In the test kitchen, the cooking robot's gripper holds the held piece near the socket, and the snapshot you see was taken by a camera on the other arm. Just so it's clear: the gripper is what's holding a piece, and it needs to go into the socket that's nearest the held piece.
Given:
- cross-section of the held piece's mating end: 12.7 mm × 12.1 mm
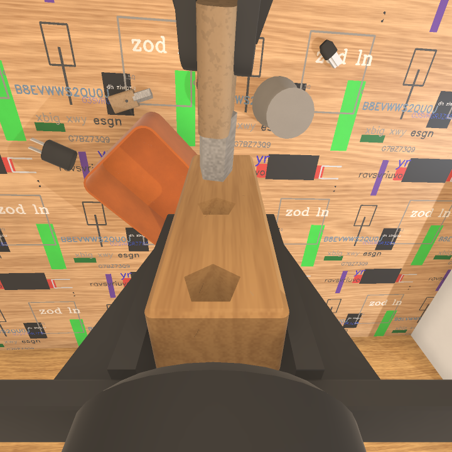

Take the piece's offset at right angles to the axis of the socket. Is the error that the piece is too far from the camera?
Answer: Yes
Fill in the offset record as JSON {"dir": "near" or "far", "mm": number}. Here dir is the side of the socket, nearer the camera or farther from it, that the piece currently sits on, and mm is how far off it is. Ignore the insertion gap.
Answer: {"dir": "far", "mm": 9.8}
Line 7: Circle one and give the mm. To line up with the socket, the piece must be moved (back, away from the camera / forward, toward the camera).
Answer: Forward, toward the camera, 9.8 mm
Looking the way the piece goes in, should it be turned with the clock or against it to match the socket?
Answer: Against it
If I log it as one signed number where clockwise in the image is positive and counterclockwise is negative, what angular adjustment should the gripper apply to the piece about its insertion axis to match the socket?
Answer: -7°
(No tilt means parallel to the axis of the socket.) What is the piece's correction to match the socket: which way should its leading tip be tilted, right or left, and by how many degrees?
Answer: Right, 3 degrees
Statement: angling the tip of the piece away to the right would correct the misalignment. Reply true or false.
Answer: true
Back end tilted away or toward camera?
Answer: toward
